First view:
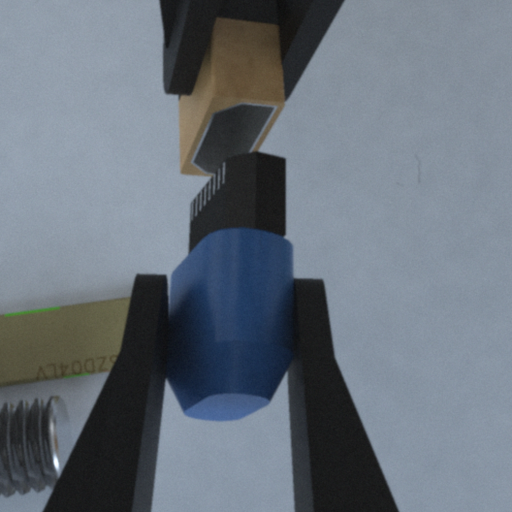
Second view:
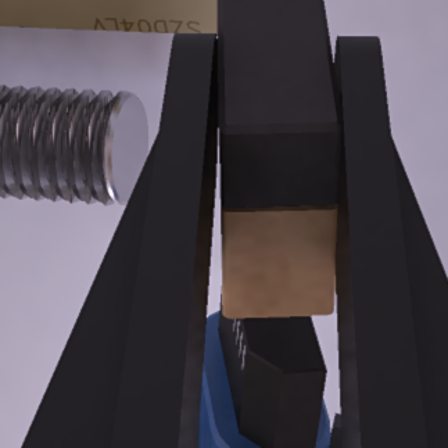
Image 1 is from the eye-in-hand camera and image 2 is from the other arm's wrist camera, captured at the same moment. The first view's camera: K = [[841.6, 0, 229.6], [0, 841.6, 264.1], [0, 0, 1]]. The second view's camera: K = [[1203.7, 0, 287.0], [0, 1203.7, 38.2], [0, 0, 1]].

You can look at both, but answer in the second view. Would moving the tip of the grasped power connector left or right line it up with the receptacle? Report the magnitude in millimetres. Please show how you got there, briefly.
Tip at [270, 295], receptacle at [272, 228]
Gap along the axis ≈ 8.7 mm
Pushed straight in, it lands at [271, 238]
Its miss has a component of 1.7 px left
Scale that way ≈ 9.13 px/mm
Offset = 1.7 / 9.13 = 0.2 mm
Final answer: right, 0.2 mm
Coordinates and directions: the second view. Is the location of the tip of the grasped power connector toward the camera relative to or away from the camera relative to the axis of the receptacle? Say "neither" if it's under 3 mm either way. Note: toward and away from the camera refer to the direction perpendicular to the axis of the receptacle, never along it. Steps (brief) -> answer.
The second view: tip at [270, 295], receptacle at [272, 228]
The first view: tip at [231, 185], receptacle at [228, 141]
Let g be the gap along the axis, d the offset away from the second view's camera, and s the offset to the right in the second view
s ≈ -0.2 mm
In the second view it looks 7.5 mm out along the axis: 0.74 g - 0.67 d = 7.5
In the first view it looks 6.9 mm out along the axis: 0.88 g + 0.47 d + 0.1 s = 6.9
Solving: g = 8.7 mm, d = -1.6 mm
Final answer: neither
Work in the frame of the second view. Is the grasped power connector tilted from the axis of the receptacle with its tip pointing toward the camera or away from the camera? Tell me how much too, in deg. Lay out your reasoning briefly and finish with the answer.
Tip at [270, 295]
20 mm back along its center line: [256, 418]
If it were straight, that would be at [269, 413]
The difference has a component of 4.8 px toward the camera
At about 6.65 px/mm, that's 4.8 / 6.65 = 0.7 mm
Its tail end leans asin(0.7 / 20) = 2° that way, so its tip points away from the camera
Final answer: away, 2 degrees
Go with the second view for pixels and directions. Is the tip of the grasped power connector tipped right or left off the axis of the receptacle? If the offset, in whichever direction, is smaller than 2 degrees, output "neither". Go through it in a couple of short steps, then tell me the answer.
Tip at [270, 295]
20 mm back along its center line: [256, 418]
If it were straight, that would be at [269, 413]
The difference has a component of 12.4 px left
At about 8.21 px/mm, that's 12.4 / 8.21 = 1.5 mm
Its tail end leans asin(1.5 / 20) = 4° that way, so its tip points right
Final answer: right
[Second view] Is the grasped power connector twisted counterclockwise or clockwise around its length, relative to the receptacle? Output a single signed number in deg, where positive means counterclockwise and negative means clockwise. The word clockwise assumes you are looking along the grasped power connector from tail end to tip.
-8
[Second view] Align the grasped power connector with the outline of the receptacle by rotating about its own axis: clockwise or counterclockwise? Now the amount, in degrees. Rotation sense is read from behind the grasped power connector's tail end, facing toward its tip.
counterclockwise, 8 degrees
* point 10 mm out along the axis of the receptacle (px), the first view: [231, 196]
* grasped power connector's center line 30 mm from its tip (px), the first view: [226, 367]
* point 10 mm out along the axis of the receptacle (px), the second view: [272, 294]
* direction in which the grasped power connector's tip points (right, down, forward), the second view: [0.09, -0.85, -0.51]
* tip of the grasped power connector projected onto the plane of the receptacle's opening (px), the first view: [229, 136]
